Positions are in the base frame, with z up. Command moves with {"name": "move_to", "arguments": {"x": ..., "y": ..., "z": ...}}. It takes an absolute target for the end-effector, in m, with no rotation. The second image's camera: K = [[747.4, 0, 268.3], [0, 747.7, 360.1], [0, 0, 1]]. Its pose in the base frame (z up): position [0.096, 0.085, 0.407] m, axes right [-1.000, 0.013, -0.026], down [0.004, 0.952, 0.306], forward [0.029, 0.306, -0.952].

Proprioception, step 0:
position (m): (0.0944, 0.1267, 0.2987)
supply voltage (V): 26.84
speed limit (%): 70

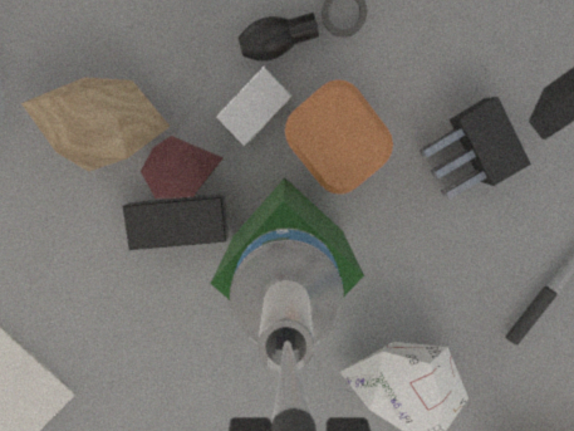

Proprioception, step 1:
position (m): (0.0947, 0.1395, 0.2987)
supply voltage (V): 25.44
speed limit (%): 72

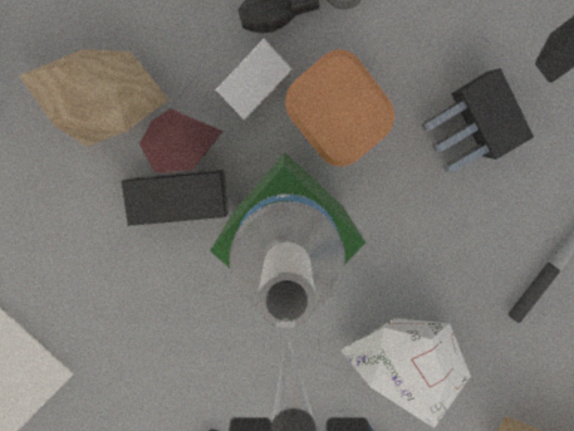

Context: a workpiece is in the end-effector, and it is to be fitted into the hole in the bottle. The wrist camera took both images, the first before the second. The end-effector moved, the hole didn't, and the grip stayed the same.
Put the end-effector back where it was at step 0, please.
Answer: {"name": "move_to", "arguments": {"x": 0.0944, "y": 0.1267, "z": 0.2987}}
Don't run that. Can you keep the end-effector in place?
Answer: {"name": "move_to", "arguments": {"x": 0.0947, "y": 0.1395, "z": 0.2987}}
